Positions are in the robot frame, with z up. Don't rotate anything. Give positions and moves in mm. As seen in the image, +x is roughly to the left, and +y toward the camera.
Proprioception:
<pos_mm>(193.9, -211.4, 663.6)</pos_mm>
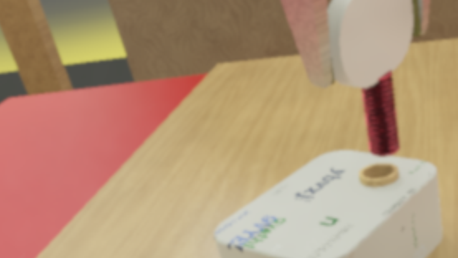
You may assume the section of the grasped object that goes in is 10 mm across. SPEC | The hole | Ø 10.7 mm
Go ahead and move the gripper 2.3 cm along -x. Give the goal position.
(170.9, -211.4, 663.6)
